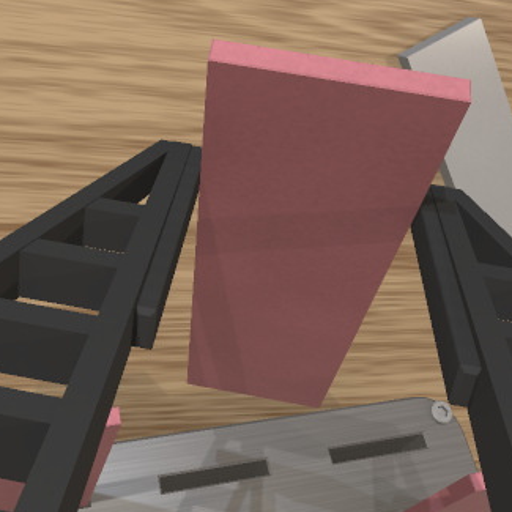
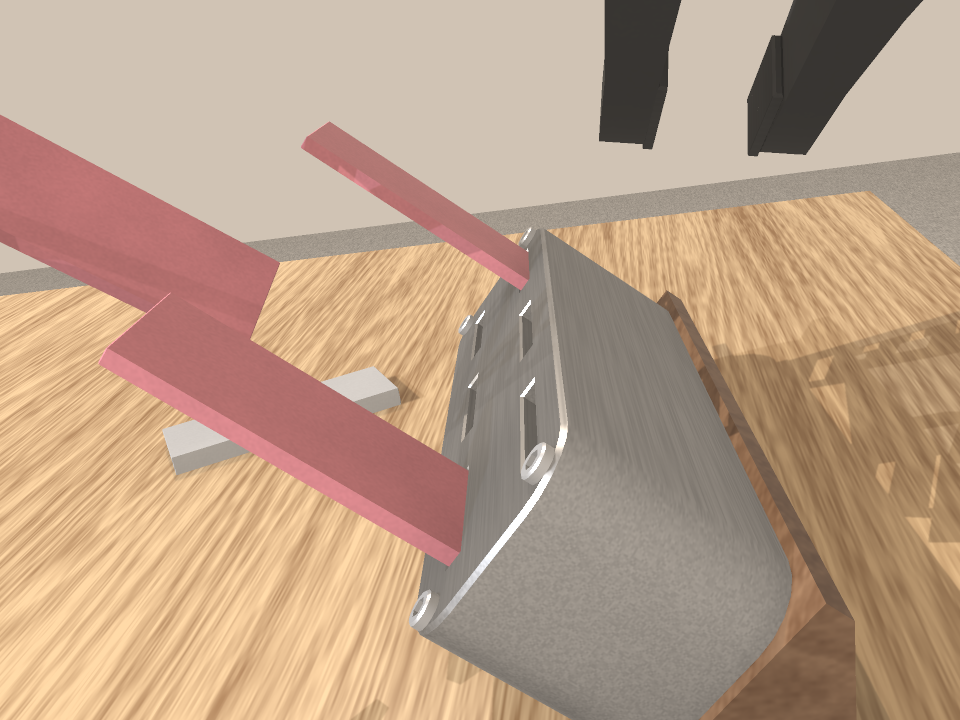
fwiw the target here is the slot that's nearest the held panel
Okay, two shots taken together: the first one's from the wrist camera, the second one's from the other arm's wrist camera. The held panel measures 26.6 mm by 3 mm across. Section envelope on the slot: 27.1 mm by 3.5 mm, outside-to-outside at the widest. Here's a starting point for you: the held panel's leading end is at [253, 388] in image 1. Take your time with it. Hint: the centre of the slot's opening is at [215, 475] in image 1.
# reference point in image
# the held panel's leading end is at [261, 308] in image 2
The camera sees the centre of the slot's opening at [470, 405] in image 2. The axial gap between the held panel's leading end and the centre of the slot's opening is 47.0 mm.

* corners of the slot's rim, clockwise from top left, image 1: [159, 476], [266, 459], [269, 474], [162, 492]
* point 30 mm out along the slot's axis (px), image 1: [246, 438]
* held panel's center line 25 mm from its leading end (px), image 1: [266, 342]
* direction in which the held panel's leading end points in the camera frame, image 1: [-0.05, 0.61, 0.79]
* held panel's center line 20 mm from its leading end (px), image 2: [167, 261]
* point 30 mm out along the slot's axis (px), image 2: [347, 330]
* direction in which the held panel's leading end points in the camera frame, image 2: [0.83, 0.44, 0.32]
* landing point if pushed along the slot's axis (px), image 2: [456, 427]
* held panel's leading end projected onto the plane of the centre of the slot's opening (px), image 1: [204, 454]
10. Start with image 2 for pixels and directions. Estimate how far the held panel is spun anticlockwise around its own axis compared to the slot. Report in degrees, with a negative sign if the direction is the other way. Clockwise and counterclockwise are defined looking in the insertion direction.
-21
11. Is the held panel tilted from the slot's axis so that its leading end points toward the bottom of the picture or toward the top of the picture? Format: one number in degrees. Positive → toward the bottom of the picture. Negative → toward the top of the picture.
-4
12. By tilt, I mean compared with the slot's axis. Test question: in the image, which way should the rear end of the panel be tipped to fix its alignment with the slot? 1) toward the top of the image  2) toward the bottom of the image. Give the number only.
1
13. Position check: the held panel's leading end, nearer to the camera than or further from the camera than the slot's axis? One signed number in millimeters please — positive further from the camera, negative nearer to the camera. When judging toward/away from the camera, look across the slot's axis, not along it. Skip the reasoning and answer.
0.4
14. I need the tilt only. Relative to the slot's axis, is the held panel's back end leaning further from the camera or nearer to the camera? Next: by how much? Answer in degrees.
9 degrees nearer
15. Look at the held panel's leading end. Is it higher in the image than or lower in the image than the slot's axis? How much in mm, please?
5.4 mm lower
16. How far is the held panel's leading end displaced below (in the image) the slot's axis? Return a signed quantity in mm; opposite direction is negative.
5.4
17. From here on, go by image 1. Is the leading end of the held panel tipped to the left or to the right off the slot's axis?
right
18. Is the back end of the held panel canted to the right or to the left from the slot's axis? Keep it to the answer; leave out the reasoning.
left
